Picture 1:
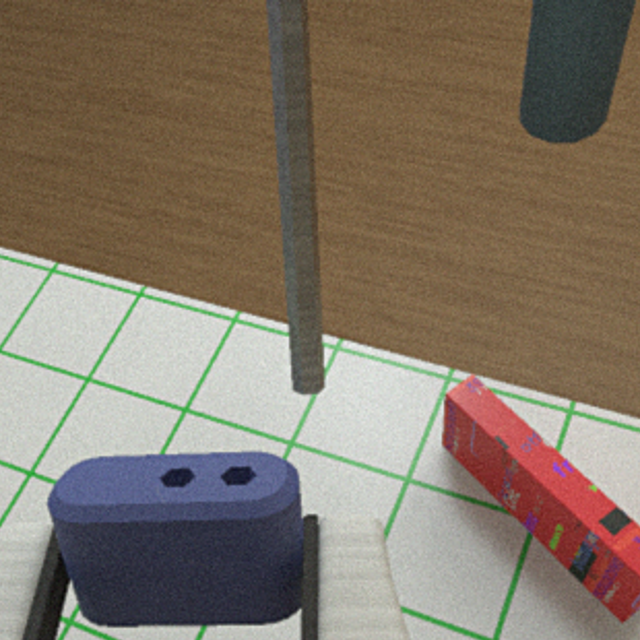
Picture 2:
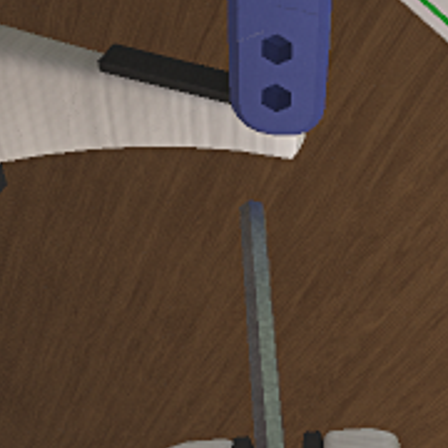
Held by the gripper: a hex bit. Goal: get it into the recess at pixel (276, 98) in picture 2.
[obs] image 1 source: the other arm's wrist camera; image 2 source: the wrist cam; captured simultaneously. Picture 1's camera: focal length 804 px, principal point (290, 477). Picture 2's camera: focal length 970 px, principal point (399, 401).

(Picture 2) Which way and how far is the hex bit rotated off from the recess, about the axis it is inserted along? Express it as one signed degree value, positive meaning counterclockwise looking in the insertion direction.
+13.2°
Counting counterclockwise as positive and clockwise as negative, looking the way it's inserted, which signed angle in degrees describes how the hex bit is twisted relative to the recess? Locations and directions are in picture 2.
13.2°
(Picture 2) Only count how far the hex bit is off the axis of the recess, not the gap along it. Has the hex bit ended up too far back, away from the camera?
Yes
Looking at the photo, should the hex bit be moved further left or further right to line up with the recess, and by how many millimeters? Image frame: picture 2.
Further right, 1 mm
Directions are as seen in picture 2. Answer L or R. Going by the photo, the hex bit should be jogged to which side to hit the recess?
R
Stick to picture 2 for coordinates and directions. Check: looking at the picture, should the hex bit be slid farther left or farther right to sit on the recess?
Farther right
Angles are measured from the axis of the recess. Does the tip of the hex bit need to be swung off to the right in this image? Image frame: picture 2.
Yes.
